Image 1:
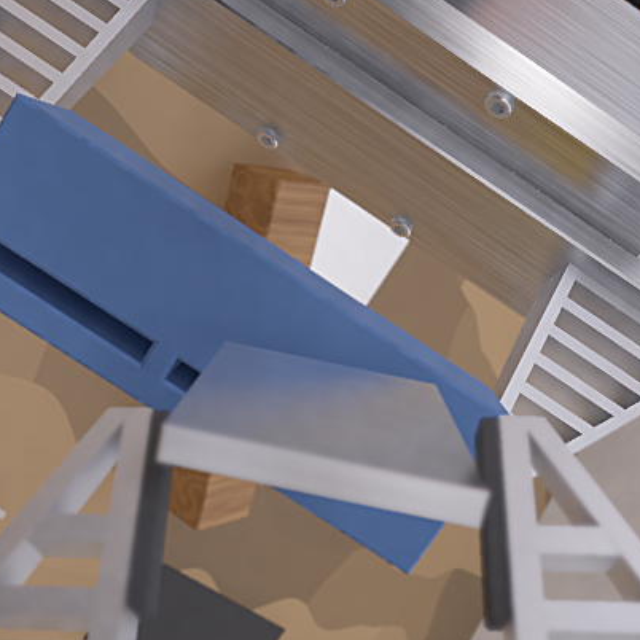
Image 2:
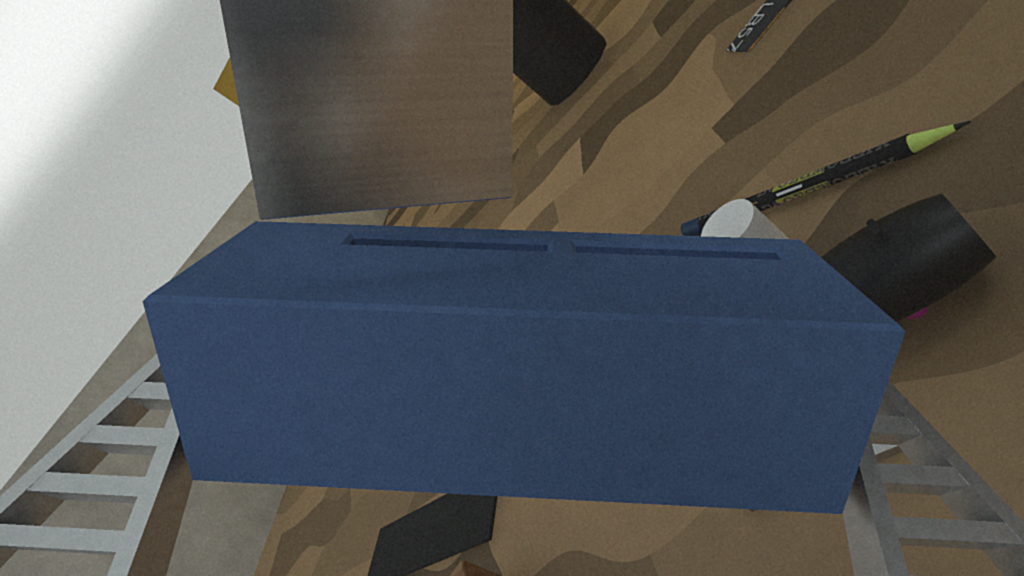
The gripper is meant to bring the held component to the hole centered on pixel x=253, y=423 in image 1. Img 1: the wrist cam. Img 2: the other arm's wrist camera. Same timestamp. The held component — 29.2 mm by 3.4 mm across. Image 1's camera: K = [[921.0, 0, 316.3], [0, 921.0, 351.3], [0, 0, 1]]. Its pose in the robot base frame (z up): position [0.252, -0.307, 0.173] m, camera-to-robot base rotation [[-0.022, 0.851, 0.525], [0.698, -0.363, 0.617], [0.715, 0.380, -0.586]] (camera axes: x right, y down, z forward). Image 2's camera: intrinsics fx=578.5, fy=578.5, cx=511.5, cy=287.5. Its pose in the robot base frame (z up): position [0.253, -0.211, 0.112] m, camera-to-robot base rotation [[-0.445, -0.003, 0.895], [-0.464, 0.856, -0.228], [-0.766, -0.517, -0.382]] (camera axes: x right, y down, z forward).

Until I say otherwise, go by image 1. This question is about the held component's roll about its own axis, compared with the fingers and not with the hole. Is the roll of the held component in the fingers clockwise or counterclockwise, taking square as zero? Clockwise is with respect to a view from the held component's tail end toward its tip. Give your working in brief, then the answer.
Across its tip, its midline runs from [223, 352] to [432, 396]
Square in the fingers, that would run from [221, 372] to [435, 376]
So it's rolled about 11° clockwise
Answer: Clockwise
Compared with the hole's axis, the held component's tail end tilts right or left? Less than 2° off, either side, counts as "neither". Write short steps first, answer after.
Tip at [328, 374]
30 mm back along its center line: [325, 430]
If it were straight, that would be at [322, 427]
The difference has a component of 2.4 px right
At about 9.53 px/mm, that's 2.4 / 9.53 = 0.3 mm
Its tail end leans asin(0.3 / 30) = 1° that way, so its tip points left
Answer: neither
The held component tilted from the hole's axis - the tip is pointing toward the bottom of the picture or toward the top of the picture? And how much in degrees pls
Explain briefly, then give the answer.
Tip at [328, 374]
30 mm back along its center line: [325, 430]
If it were straight, that would be at [322, 427]
The difference has a component of 3.2 px toward the bottom of the picture
At about 9.28 px/mm, that's 3.2 / 9.28 = 0.3 mm
Its tail end leans asin(0.3 / 30) = 1° that way, so its tip points toward the top of the picture
Answer: Up, 1°
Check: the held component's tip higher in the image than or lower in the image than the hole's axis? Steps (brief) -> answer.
Tip at [328, 374], hole at [253, 423]
Gap along the axis ≈ 9.7 mm
Pushed straight in, it lands at [329, 362]
Its miss has a component of 61.2 px toward the top of the picture
Scale that way ≈ 6.6 px/mm
Offset = 61.2 / 6.6 = 9.3 mm
Answer: Higher
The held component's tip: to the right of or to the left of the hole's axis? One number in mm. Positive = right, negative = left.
11.3
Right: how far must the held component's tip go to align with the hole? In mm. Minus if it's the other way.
-11.3
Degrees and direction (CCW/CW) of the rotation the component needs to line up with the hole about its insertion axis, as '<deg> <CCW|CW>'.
22 CW
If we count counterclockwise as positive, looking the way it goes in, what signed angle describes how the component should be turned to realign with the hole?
-22°
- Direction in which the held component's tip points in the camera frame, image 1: [0.02, -0.17, 0.98]
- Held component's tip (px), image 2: [392, 204]
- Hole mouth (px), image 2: [448, 241]
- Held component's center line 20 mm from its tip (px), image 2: [376, 20]
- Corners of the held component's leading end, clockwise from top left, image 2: [261, 211], [503, 191], [512, 198], [260, 220]
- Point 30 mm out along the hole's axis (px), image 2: [441, 18]
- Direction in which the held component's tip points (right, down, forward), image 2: [0.00, 0.91, 0.41]
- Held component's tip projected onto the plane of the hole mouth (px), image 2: [397, 278]
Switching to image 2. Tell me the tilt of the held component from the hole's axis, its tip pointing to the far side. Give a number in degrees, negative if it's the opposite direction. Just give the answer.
0
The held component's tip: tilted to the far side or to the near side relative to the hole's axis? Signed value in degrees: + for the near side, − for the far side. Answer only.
0
